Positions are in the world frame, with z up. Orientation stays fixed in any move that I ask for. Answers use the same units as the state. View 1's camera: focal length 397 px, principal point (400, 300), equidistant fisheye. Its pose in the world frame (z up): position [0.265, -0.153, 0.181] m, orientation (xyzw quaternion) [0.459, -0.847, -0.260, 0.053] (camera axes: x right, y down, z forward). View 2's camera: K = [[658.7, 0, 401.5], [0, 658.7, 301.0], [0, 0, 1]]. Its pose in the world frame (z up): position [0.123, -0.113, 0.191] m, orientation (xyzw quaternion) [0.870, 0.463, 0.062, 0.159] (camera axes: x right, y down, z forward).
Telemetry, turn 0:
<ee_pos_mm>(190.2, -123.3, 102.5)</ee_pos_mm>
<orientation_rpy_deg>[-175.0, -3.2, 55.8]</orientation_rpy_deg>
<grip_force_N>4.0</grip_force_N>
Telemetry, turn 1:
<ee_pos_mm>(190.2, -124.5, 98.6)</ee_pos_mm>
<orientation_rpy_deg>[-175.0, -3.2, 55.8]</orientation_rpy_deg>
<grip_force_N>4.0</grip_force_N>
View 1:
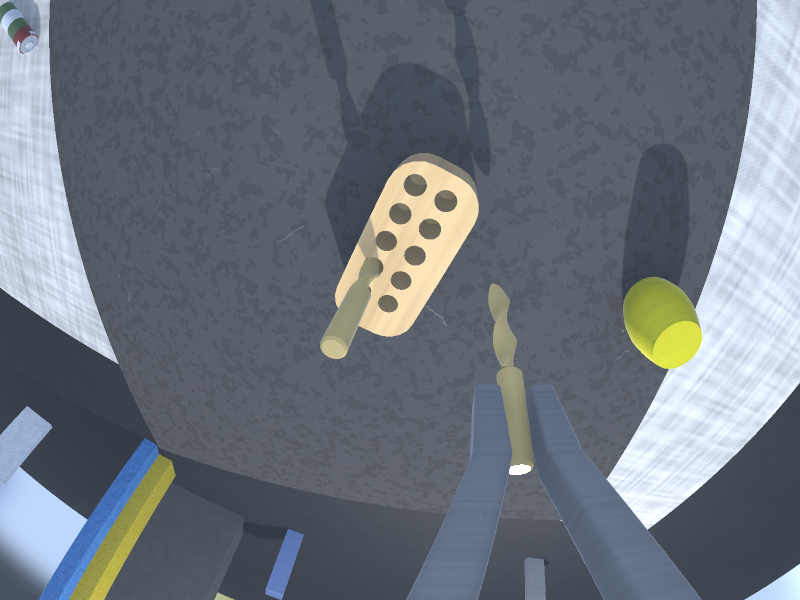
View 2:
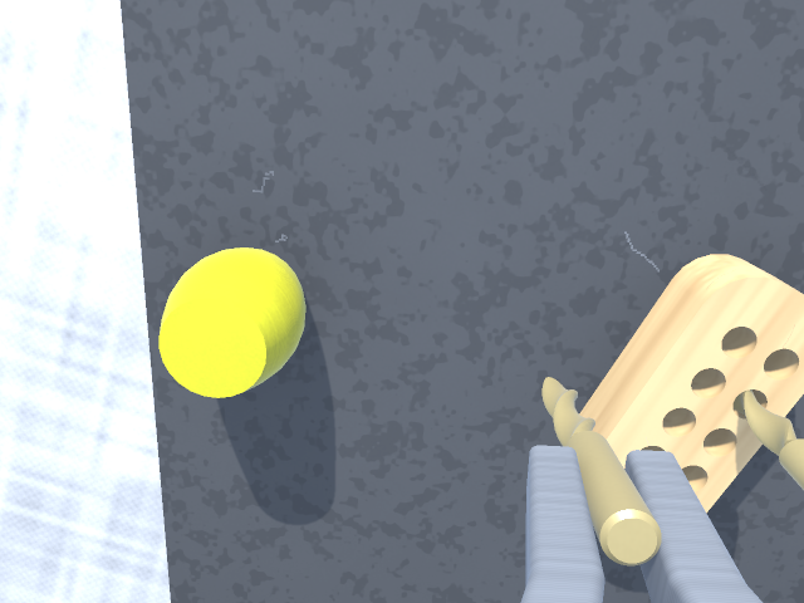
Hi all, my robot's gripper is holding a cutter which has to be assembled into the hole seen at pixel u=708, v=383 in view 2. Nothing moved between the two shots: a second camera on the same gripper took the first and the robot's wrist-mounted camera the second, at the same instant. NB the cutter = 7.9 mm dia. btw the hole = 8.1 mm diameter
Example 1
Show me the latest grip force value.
4.0 N
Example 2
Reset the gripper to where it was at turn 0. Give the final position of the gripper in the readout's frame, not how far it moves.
(190.2, -123.3, 102.5)
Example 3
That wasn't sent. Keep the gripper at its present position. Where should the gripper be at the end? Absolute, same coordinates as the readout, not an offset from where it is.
(190.2, -124.5, 98.6)
